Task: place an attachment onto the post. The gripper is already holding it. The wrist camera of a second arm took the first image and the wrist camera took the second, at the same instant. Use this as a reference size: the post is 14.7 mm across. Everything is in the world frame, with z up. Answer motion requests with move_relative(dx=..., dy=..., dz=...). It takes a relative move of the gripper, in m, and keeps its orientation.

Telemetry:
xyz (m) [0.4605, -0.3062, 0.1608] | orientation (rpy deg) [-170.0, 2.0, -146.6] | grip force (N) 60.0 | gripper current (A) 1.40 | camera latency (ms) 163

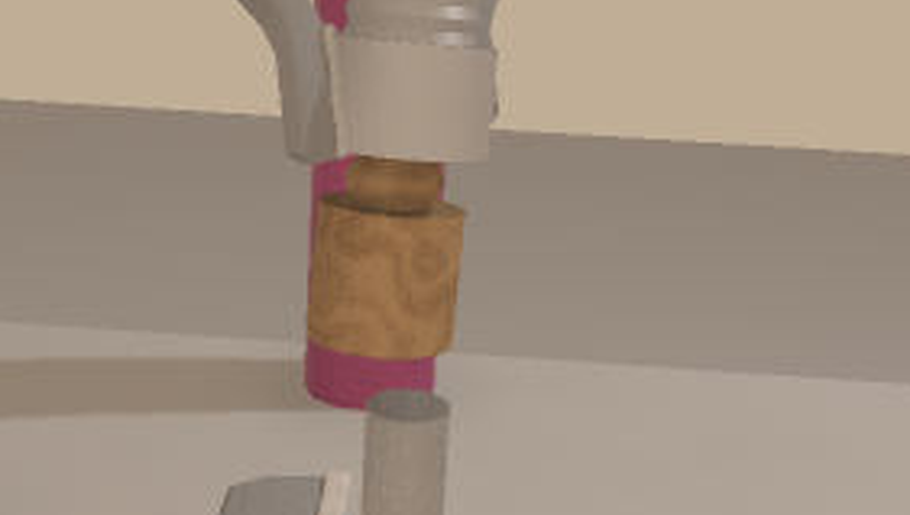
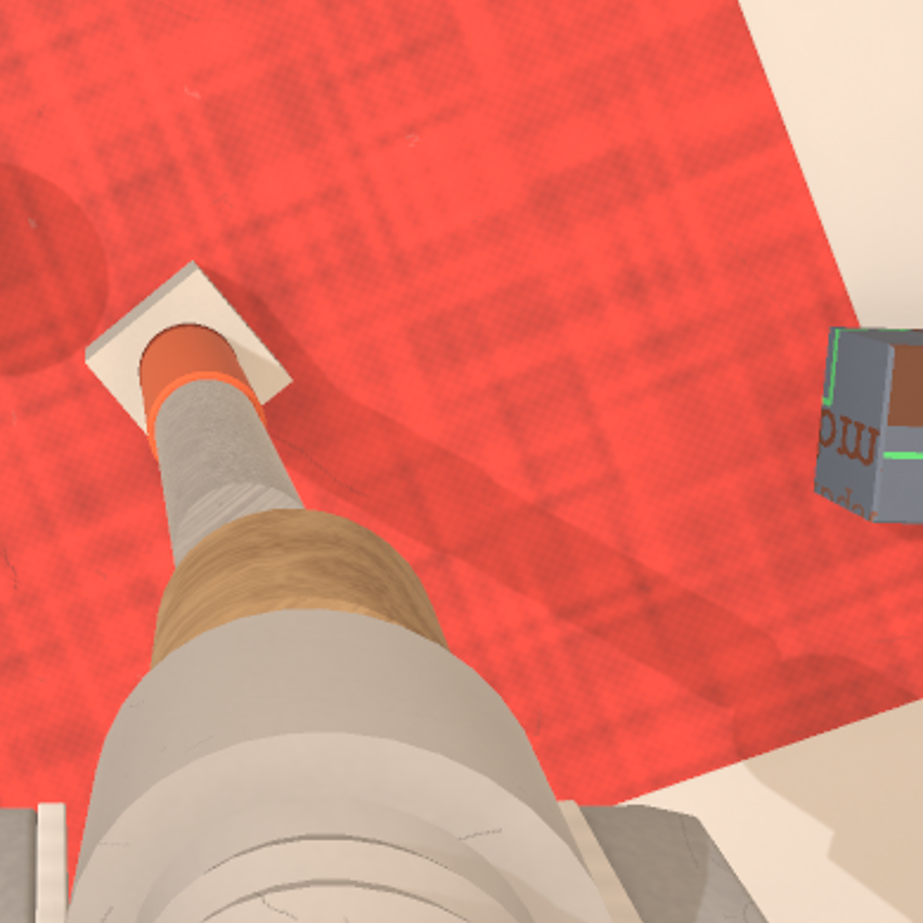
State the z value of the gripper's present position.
0.1608 m
